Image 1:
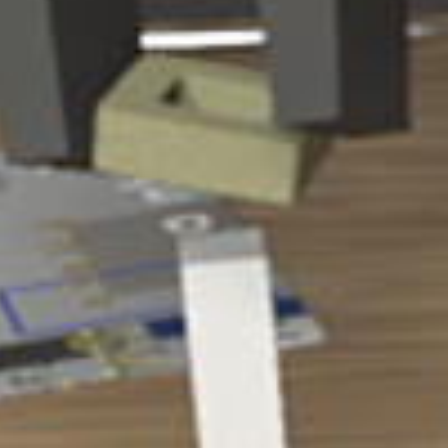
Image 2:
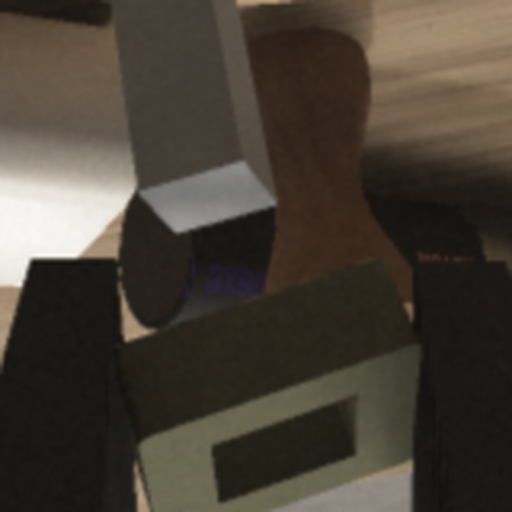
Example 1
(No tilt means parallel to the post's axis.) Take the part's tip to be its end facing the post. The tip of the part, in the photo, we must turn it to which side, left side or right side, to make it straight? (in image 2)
right
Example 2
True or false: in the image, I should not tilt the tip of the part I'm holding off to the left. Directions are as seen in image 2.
True
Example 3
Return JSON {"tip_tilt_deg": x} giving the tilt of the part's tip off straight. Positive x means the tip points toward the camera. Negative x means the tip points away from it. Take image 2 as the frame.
{"tip_tilt_deg": -3.0}
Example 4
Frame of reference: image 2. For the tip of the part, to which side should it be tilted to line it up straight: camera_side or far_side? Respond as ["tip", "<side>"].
["tip", "camera_side"]
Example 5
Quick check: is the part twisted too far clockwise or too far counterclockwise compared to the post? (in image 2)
clockwise
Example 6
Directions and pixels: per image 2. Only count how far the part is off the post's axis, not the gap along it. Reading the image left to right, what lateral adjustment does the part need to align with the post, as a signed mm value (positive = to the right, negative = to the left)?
-1.0 mm
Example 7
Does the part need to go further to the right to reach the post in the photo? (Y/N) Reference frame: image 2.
N
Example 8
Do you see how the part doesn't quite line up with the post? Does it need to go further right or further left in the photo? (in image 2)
It needs to go further left.
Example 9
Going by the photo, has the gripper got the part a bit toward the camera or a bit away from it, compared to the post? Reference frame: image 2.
A bit away from the camera, 3.1 mm.
